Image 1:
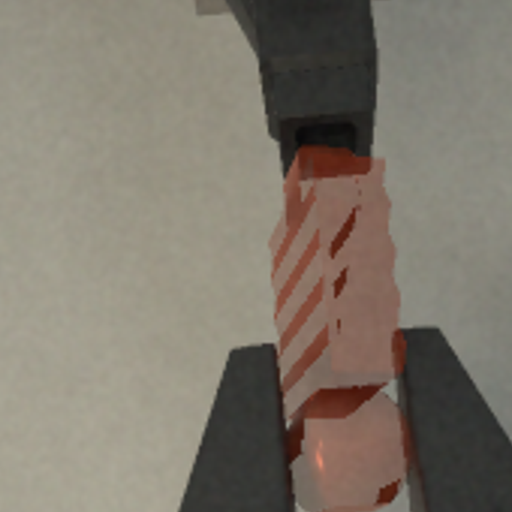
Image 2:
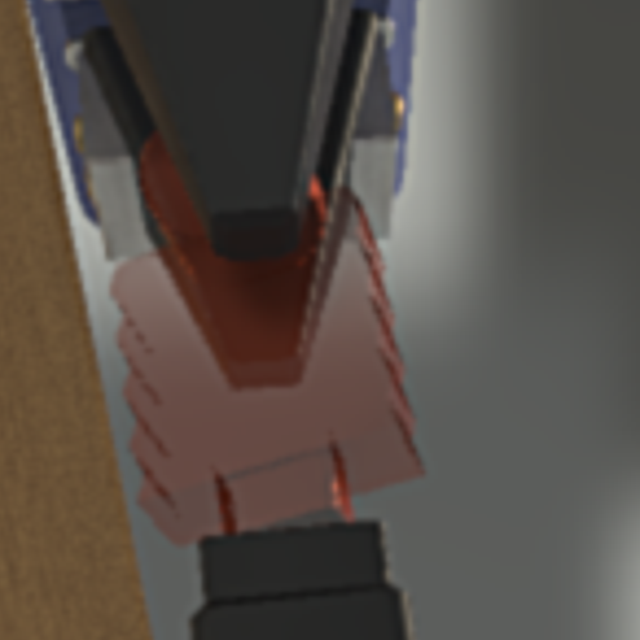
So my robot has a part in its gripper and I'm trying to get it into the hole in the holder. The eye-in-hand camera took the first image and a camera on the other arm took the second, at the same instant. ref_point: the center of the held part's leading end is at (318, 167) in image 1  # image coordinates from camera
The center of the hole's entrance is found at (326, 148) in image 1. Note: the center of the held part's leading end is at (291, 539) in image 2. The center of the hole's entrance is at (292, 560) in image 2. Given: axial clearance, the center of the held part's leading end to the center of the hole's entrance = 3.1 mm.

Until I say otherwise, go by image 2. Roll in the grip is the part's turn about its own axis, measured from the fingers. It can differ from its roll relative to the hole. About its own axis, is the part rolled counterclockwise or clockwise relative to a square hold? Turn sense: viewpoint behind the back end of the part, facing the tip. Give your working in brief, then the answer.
Across its tip, its midline runs from (237, 555) to (346, 523)
Square in the fingers, that would run from (233, 547) to (348, 531)
So it's rolled about 16° clockwise
So: Clockwise
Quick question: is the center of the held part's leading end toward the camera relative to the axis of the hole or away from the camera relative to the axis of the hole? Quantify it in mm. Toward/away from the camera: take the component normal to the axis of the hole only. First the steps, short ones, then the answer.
Image 2: tip at (291, 539), hole at (292, 560)
Image 1: tip at (318, 167), hole at (326, 148)
Let g be the gap along the axis, d the offset away from image 2's camera, and s the offset to the right in image 2
s ≈ 0.2 mm
In image 2 it looks 2.0 mm out along the axis: 0.89 g - 0.46 d = 2.0
In image 1 it looks -1.5 mm across the axis (right is positive): -1.0 d + 0.08 s = -1.5
Solving: g = 3.0 mm, d = 1.5 mm
So: Away, 1.5 mm
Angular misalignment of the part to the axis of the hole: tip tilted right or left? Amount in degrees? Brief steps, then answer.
Tip at (291, 539)
30 mm back along its center line: (250, 288)
If it were straight, that would be at (260, 283)
The difference has a component of 11.1 px left
At about 9.51 px/mm, that's 11.1 / 9.51 = 1.2 mm
Its back end leans asin(1.2 / 30) = 2° that way, so its tip points right
So: Right, 2°
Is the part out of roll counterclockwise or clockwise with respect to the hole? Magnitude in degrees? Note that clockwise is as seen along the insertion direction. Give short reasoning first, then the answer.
Across its tip, its midline runs from (237, 555) to (346, 523)
Matched to the hole, that would run from (233, 547) to (348, 531)
So it's rolled about 16° clockwise
So: Clockwise, 16°
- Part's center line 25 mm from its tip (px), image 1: (333, 332)
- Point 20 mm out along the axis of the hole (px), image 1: (341, 275)
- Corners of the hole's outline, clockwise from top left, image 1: (294, 126), (356, 120), (355, 168), (298, 173)
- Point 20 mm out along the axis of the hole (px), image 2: (271, 383)
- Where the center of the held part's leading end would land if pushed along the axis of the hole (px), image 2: (294, 567)
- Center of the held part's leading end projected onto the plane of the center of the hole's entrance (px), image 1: (315, 148)
